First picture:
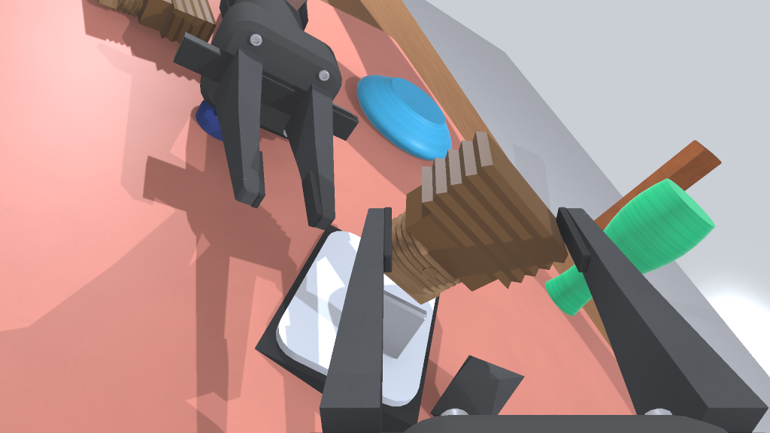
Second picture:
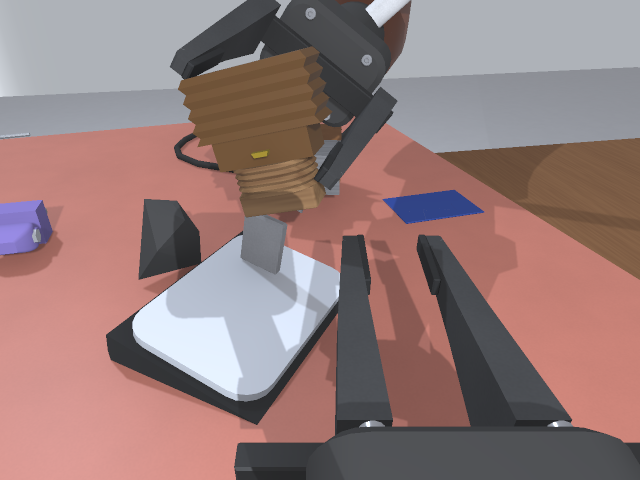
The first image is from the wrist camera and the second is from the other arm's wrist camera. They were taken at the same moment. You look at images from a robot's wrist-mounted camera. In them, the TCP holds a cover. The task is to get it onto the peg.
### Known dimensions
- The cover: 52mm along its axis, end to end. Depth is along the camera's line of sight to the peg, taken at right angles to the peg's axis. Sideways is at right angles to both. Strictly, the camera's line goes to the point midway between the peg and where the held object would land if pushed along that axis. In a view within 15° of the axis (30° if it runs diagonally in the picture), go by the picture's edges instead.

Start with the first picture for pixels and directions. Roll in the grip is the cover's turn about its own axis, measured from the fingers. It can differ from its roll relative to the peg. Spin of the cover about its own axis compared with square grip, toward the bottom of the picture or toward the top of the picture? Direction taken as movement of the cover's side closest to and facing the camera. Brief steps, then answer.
Across its leading end, its midline runs from (368, 243) to (421, 289)
Square in the fingers, that would run from (367, 245) to (421, 287)
So it's rolled about 4° toward the top of the picture
=> Up

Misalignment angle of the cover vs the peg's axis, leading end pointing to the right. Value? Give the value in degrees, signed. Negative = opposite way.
-26

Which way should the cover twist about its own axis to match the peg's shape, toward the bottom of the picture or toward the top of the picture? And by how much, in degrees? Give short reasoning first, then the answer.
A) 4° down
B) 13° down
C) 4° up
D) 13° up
Across its leading end, its midline runs from (368, 243) to (421, 289)
Matched to the peg, that would run from (369, 237) to (420, 296)
So it's rolled about 13° toward the bottom of the picture
=> D

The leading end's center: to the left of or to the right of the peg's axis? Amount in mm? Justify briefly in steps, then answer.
Leading end at (395, 267), peg at (405, 302)
Gap along the axis ≈ 10.2 mm
Pushed straight on, it lands at (383, 286)
Its miss has a component of 26.2 px to the left
Scale that way ≈ 2.8 px/mm
Offset = 26.2 / 2.8 = 9.4 mm
=> Left, 9.4 mm
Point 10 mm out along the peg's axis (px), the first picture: (417, 283)
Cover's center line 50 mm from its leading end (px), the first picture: (521, 198)
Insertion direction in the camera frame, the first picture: [-0.42, 0.75, 0.52]
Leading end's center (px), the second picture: (286, 205)
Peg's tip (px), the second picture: (266, 216)
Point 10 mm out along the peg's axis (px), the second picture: (269, 194)
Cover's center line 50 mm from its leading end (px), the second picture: (249, 70)
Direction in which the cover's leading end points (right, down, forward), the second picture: [0.23, 0.89, 0.38]
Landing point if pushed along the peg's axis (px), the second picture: (282, 227)
